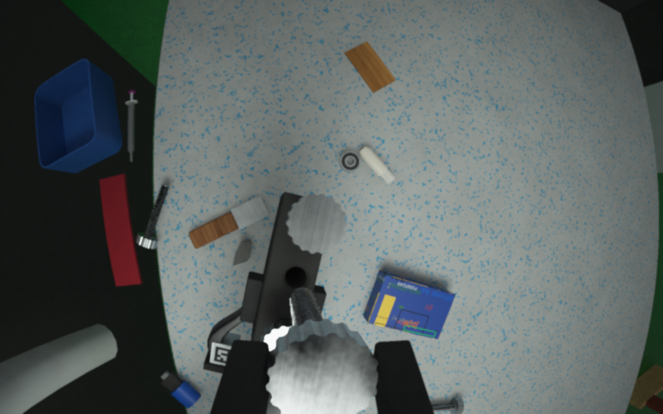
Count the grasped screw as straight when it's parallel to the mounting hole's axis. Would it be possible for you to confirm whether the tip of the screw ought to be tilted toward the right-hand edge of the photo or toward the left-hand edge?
It ought to be tilted toward the left-hand edge.
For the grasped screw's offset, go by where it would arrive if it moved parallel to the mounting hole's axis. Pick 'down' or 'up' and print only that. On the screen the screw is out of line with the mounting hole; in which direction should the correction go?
up
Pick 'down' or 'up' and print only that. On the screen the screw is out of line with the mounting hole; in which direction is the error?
down
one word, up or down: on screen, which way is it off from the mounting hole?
down
